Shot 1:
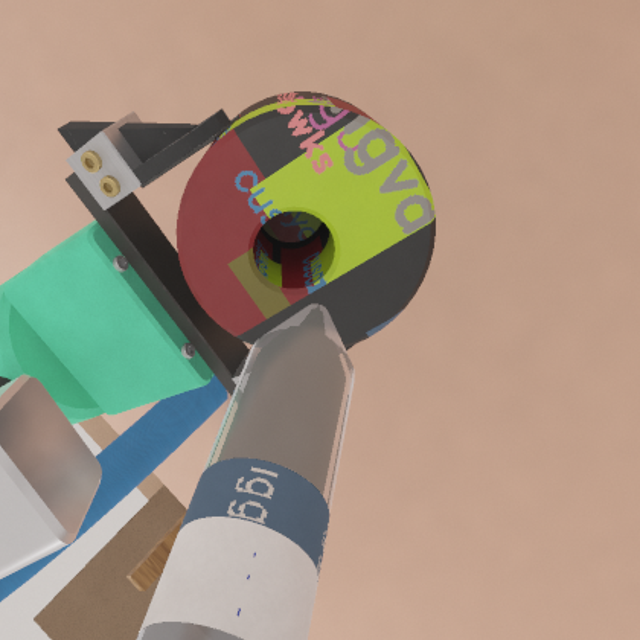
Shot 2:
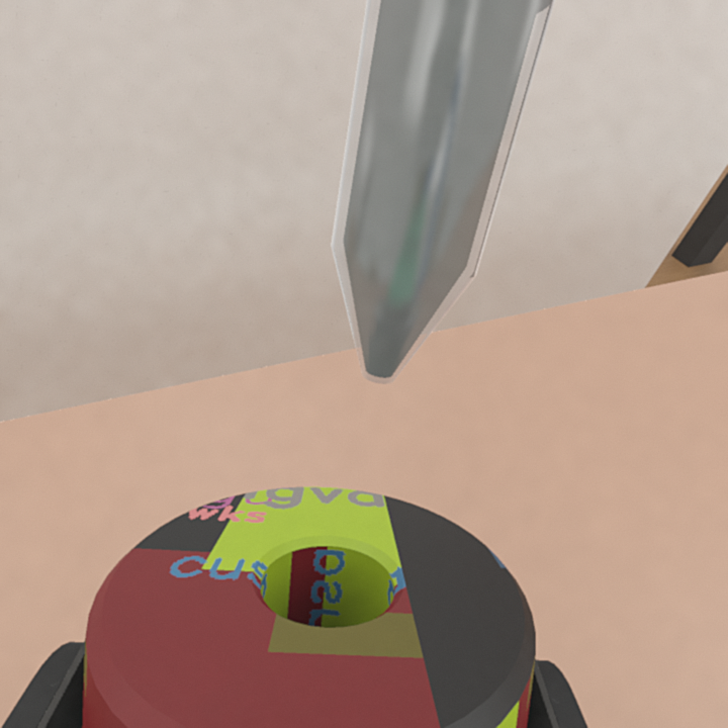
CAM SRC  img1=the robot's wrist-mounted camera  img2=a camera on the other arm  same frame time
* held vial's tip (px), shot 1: (316, 313)
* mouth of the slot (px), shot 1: (293, 252)
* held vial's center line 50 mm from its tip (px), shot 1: (256, 524)
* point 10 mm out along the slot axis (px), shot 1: (294, 265)
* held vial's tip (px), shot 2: (378, 376)
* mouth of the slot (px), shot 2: (329, 573)
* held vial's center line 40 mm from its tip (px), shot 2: (447, 56)
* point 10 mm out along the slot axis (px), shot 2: (334, 509)
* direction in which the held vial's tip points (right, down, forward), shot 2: [-0.18, 0.91, 0.38]
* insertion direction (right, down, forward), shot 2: [-0.08, 0.99, 0.08]
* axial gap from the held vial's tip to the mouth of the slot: 30 mm
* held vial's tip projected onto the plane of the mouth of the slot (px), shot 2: (361, 569)
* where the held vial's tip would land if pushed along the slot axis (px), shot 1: (309, 265)
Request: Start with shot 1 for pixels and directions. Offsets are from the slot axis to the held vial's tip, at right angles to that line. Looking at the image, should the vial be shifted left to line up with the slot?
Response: Yes
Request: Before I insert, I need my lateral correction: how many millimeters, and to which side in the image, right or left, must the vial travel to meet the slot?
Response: 4 mm, left
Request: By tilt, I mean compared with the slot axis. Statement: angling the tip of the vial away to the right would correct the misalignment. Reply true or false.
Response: false
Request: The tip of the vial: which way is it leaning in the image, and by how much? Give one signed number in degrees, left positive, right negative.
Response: -14°
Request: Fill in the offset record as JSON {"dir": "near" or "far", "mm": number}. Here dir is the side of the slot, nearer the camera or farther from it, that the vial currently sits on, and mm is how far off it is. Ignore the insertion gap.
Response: {"dir": "far", "mm": 4}
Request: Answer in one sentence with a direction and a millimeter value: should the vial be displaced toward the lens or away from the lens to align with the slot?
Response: It should be displaced 4 mm toward the lens.
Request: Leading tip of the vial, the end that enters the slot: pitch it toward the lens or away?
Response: Away
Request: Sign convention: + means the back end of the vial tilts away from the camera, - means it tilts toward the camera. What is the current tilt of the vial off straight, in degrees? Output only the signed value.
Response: +13
